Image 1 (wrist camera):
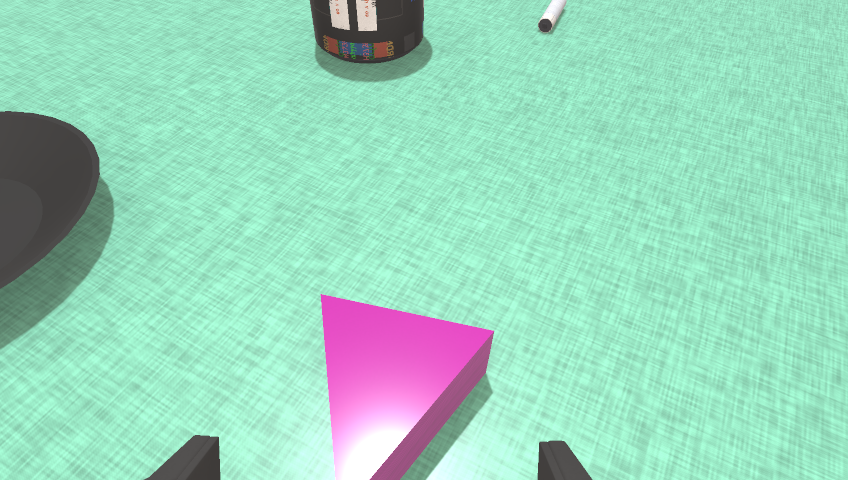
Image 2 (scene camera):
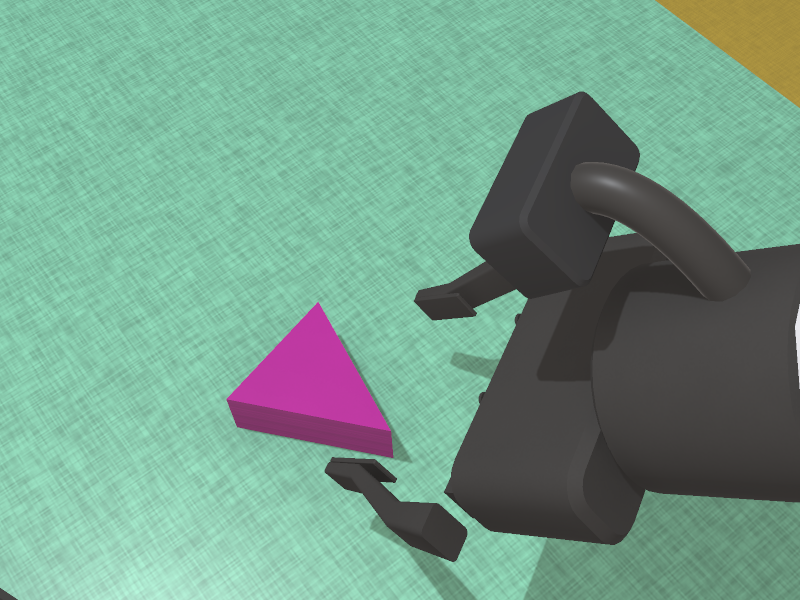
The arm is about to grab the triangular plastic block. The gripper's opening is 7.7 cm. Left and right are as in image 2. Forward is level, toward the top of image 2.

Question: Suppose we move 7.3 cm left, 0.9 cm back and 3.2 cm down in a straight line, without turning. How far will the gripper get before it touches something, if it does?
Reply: About 4.0 cm
